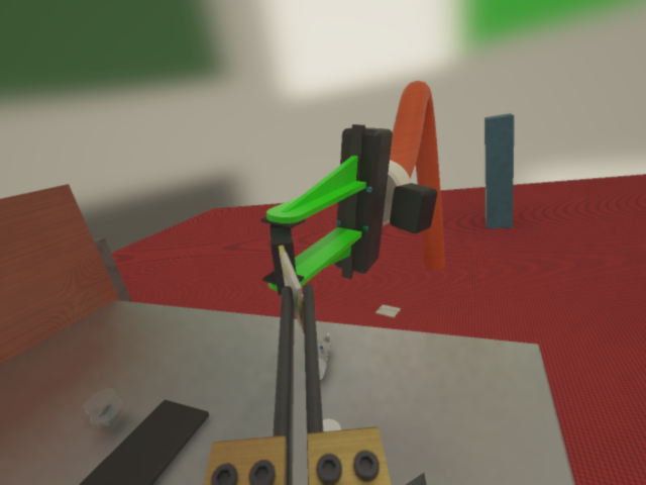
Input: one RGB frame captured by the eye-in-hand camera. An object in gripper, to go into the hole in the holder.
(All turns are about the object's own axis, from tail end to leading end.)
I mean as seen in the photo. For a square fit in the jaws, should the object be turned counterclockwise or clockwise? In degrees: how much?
Clockwise, 1 degree
